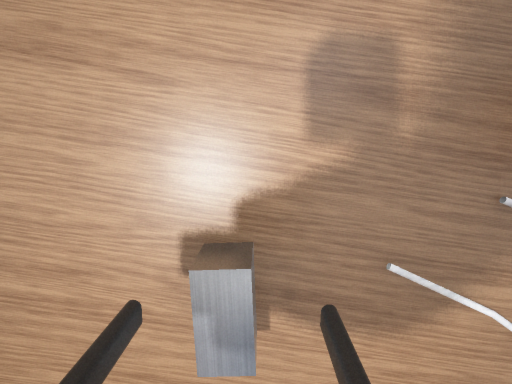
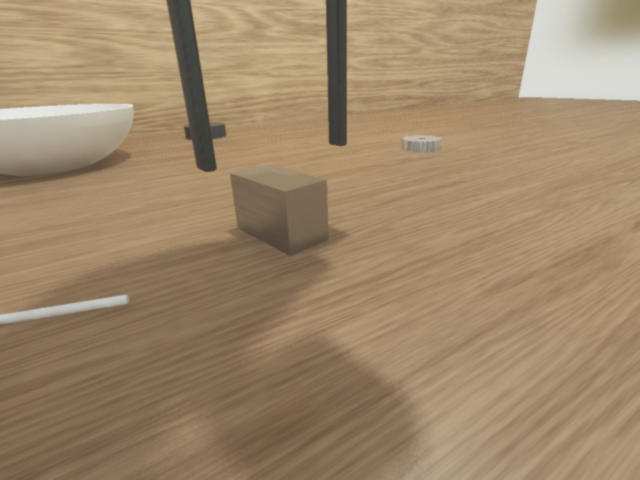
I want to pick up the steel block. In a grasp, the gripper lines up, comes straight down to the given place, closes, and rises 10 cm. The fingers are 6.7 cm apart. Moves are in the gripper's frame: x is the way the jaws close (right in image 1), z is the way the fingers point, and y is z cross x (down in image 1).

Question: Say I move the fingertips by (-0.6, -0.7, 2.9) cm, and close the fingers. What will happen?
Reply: It's held firmly, and lifts cleanly.

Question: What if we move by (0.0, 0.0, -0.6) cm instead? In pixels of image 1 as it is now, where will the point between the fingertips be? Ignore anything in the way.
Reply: (230, 324)

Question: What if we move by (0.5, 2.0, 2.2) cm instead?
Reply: (247, 326)

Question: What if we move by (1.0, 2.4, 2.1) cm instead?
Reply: (256, 336)
